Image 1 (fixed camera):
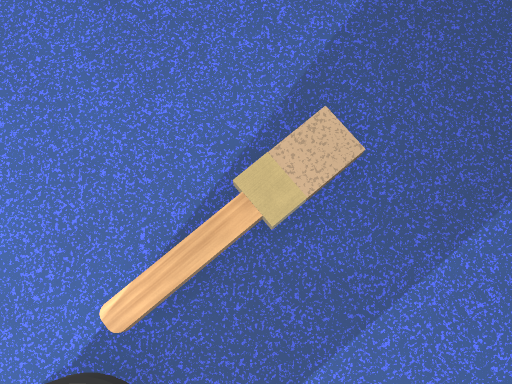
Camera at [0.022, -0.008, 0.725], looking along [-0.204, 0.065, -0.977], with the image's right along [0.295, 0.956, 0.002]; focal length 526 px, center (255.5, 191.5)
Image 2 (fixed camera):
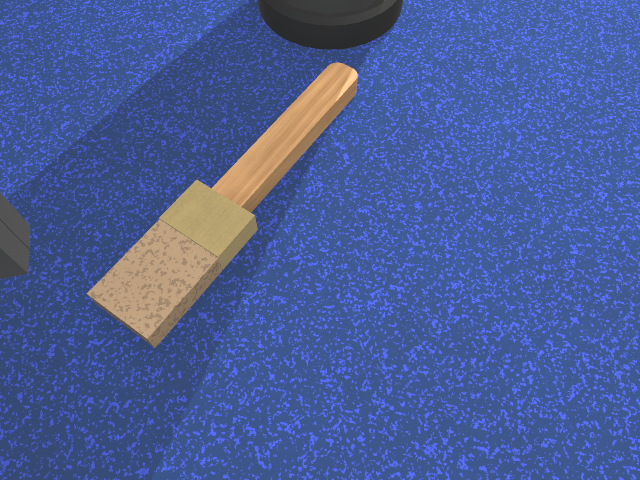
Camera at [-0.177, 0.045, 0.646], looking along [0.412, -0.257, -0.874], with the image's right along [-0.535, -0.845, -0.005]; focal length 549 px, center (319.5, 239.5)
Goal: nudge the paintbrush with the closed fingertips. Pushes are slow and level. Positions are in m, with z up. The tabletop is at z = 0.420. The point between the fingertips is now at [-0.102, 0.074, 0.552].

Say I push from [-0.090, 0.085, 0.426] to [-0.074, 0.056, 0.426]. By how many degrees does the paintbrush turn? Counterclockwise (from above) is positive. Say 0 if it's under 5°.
0
